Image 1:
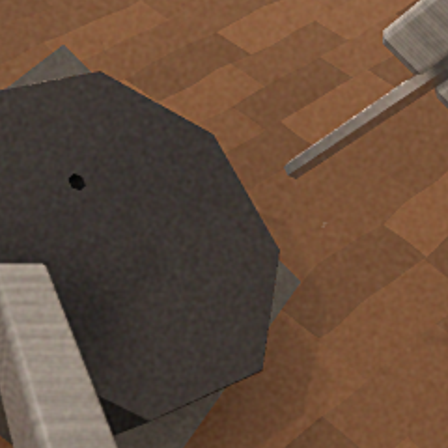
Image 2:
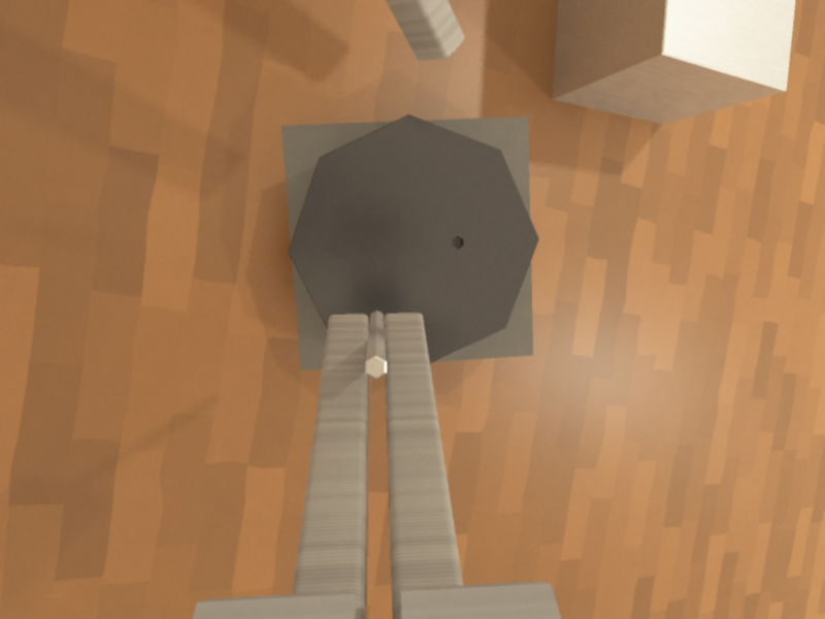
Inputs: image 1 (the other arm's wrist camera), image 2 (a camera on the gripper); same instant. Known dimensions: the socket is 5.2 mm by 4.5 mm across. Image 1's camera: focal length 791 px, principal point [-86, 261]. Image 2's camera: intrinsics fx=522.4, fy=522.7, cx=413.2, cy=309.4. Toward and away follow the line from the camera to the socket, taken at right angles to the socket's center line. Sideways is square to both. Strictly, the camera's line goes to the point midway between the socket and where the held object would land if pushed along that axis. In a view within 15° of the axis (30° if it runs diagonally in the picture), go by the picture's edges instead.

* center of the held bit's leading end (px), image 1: [291, 171]
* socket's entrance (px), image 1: [76, 182]
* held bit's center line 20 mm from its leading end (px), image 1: [358, 125]
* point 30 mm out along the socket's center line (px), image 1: [142, 118]
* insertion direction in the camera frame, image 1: [-0.31, 0.39, 0.86]
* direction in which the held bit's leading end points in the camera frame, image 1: [-0.31, 0.39, 0.86]
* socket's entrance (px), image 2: [457, 242]
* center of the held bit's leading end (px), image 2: [376, 317]
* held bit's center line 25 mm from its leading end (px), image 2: [376, 328]
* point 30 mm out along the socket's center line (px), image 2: [471, 241]
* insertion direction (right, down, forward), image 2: [-0.07, -0.12, 0.99]
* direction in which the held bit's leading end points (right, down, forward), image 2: [-0.07, -0.12, 0.99]
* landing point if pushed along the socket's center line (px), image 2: [377, 307]
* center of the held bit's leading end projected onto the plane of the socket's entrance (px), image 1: [212, 224]
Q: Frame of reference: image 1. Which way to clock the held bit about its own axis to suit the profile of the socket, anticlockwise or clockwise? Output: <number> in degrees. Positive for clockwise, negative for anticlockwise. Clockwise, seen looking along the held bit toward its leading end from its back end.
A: -2
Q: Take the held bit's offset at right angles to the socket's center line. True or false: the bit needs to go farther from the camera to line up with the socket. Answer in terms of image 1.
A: False
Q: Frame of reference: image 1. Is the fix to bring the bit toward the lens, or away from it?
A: Toward the lens, 27 mm.
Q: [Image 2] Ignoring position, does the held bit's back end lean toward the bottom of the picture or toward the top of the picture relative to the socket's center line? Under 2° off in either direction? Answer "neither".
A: neither
